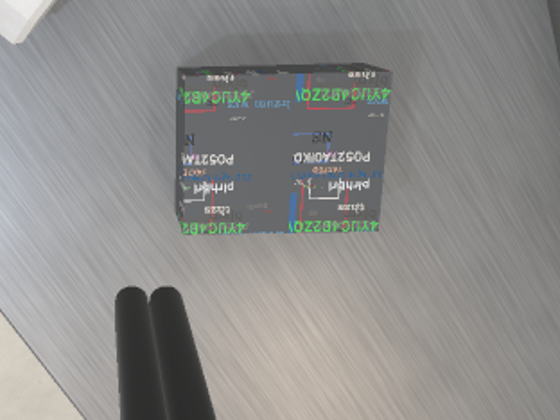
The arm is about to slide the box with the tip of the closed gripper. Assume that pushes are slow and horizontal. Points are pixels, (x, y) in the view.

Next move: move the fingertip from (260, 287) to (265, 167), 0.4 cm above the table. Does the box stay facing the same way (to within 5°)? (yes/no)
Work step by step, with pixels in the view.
In the view, it goes mostly up.
The center of mass is at (275, 147). Projected to the push's height, it's at (268, 141).
The push's line passes through the center of mass.
Pushing up, through the center of mass, slides it with almost no turn.
Answer: yes
